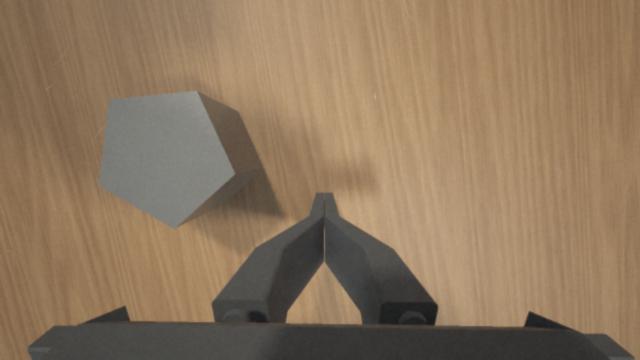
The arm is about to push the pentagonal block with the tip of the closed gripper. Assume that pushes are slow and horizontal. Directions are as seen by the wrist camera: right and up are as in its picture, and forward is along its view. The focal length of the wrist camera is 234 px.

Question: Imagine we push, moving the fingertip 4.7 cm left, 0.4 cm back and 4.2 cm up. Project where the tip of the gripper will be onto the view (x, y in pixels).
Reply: (234, 132)

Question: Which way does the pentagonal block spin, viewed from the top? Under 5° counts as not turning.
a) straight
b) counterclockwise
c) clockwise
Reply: b
